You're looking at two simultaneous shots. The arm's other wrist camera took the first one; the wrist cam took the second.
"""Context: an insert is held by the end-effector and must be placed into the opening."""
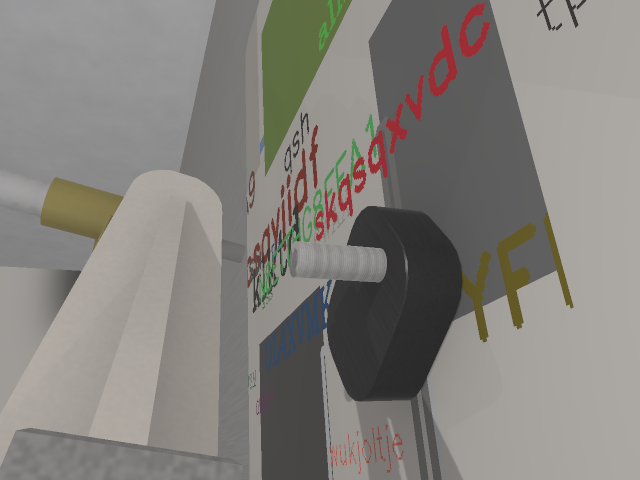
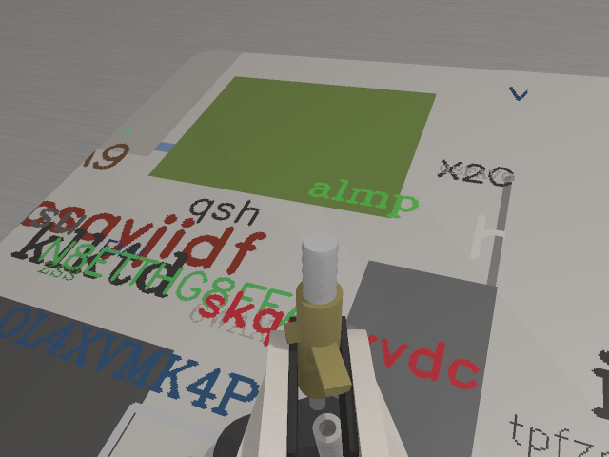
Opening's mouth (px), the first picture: (294, 259)
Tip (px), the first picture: (242, 254)
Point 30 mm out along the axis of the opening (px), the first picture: (143, 248)
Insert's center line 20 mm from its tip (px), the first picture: (144, 227)
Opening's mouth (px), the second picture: (327, 427)
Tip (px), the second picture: (317, 403)
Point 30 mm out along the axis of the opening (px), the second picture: (314, 370)
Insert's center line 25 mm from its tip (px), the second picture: (318, 334)
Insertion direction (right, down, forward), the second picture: [0.12, 0.69, 0.71]
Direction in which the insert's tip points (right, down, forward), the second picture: [0.01, 0.80, 0.60]
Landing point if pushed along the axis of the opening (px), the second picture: (321, 421)
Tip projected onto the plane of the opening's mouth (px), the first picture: (291, 258)

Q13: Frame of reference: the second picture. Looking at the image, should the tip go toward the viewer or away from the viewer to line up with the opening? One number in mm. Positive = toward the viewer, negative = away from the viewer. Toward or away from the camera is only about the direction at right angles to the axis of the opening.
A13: +1.9

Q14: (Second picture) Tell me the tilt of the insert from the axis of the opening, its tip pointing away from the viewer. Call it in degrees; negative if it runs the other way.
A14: -8

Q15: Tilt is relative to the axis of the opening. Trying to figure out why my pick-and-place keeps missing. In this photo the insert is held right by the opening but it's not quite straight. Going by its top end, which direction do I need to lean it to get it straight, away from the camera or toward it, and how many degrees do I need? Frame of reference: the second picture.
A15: Toward the camera, 8°

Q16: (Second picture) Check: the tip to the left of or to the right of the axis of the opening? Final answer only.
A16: Left
